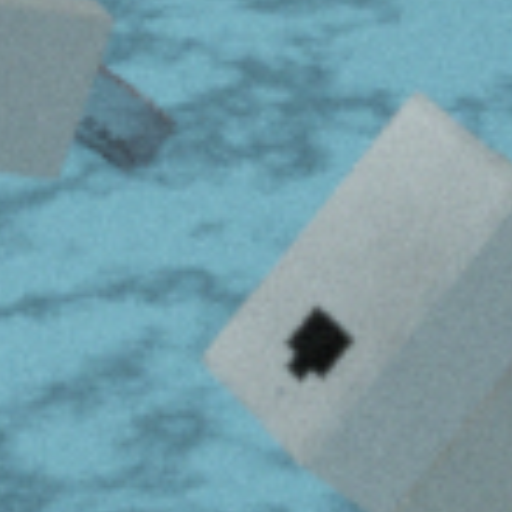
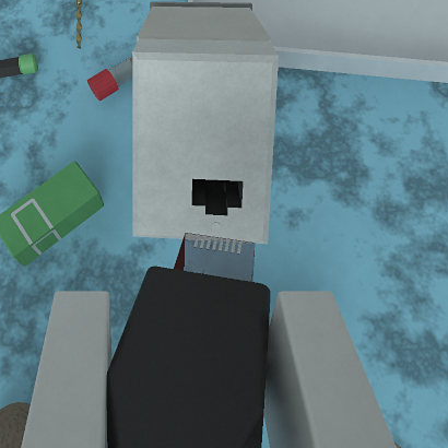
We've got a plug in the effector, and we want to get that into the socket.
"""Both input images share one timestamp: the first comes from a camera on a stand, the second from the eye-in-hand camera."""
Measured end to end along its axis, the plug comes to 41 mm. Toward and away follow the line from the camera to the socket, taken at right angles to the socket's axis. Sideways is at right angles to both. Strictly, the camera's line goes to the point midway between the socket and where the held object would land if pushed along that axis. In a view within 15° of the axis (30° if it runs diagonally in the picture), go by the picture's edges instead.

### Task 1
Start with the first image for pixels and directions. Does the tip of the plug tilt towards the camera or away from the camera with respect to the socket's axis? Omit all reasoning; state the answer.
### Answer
towards

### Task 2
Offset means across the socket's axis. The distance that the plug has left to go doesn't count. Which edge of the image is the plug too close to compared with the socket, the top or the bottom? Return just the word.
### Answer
top
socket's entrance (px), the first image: (319,342)
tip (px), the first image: (149,133)
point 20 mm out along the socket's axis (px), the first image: (217,268)
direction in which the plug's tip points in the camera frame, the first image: [0.70, 0.46, 0.54]
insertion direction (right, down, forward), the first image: [0.61, 0.43, 0.67]
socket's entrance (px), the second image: (217,193)
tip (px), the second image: (219,253)
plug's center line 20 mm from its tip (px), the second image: (201,340)
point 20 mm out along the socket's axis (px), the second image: (221,238)
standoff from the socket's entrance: 39.5 mm
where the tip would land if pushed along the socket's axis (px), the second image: (211,159)
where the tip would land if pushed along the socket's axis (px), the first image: (355,286)
